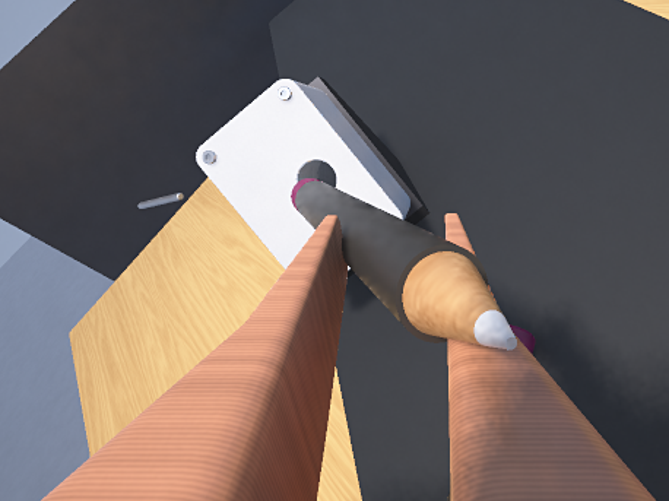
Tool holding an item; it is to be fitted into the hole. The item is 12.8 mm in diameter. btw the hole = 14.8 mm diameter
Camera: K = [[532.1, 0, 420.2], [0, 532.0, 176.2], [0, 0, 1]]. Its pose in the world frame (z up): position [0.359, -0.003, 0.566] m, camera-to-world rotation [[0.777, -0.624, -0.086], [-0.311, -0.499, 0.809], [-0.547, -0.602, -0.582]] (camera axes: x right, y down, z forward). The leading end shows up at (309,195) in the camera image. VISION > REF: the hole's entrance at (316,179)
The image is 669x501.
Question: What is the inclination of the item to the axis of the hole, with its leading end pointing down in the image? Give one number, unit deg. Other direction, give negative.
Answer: 1

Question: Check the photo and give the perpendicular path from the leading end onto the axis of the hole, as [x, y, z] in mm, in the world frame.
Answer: [2.8, 2.0, 3.0]

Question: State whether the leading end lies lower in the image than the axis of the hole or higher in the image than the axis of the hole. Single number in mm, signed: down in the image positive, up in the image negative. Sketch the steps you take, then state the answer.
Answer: Leading end at (309,195), hole at (316,179)
Gap along the axis ≈ 11.7 mm
Pushed straight in, it lands at (317,192)
Its miss has a component of 12.2 px down in the image
Scale that way ≈ 2.67 px/mm
Offset = 12.2 / 2.67 = 4.6 mm
Final answer: 4.6

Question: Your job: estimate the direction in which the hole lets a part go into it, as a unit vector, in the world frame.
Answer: [0.00, 0.83, -0.55]

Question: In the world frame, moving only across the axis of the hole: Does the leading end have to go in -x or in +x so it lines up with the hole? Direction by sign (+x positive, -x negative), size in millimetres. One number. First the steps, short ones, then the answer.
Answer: Move right ≈ 0.0 mm, along [0.78, -0.35, -0.52]
Move down in the image ≈ -4.6 mm, along [-0.63, -0.43, -0.65]
x: 0.0 × 0.78 + -4.6 × -0.63 = 2.9 mm
Final answer: 2.9

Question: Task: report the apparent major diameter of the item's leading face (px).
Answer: 31 px

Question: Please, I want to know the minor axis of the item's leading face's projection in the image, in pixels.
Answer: 30 px

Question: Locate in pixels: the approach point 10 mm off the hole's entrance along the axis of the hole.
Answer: (310,182)

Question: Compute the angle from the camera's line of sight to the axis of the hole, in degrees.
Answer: 14°

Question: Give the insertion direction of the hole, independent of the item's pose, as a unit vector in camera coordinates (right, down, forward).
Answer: [0.04, -0.08, 1.00]

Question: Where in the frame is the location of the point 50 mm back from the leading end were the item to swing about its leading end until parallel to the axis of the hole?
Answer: (260,219)
